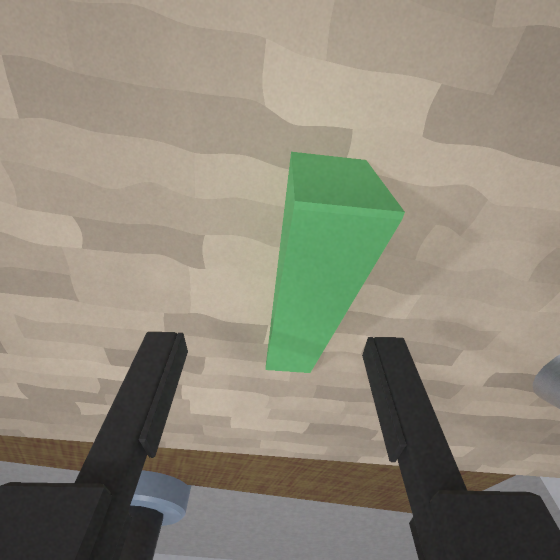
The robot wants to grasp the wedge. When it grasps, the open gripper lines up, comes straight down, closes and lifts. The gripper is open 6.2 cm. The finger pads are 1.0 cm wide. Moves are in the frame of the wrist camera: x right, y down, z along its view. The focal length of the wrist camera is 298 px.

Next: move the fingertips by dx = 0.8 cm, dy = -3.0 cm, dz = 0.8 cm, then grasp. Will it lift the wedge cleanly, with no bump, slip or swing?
Yes

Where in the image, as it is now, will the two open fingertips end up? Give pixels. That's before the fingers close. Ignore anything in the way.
(214, 255) and (379, 260)

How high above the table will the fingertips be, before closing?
1.3 cm
